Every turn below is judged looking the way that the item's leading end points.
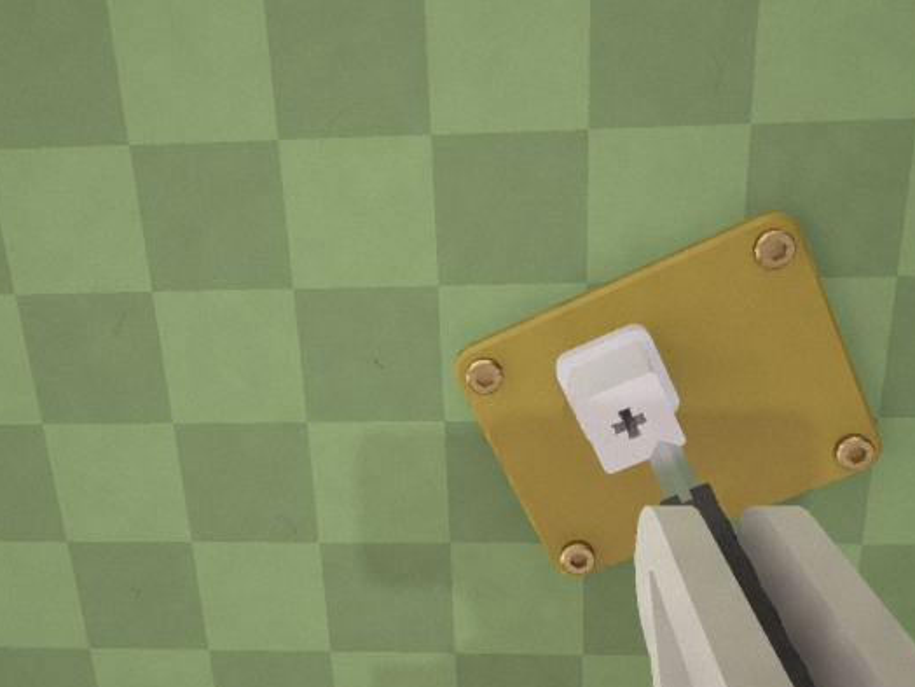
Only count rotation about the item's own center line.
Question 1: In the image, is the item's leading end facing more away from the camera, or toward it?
Away

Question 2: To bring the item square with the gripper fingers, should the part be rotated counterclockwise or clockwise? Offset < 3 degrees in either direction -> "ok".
Clockwise
